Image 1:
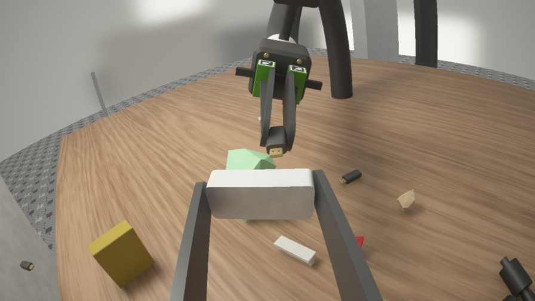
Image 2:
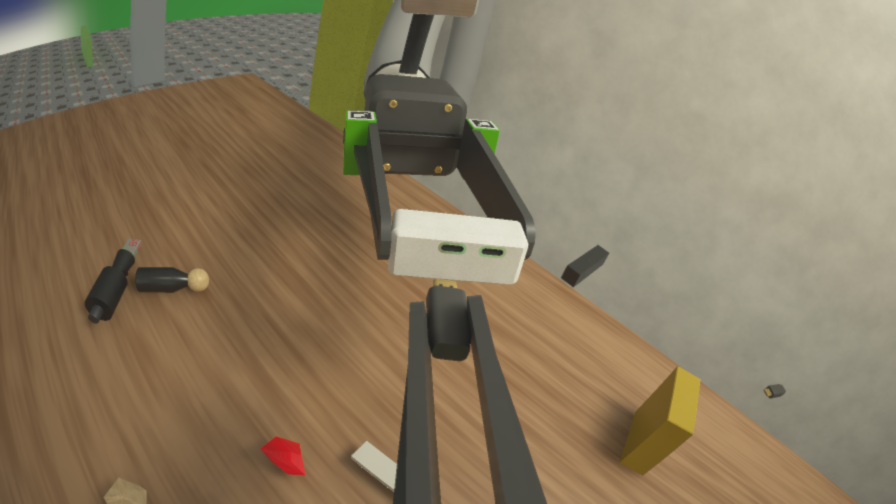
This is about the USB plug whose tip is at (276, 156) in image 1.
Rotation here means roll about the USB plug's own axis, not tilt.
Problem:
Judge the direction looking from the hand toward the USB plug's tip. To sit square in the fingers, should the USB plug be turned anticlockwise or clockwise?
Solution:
anticlockwise
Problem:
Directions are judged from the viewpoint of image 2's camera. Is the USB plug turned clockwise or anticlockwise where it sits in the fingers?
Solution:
clockwise
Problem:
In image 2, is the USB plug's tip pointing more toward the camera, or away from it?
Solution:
away
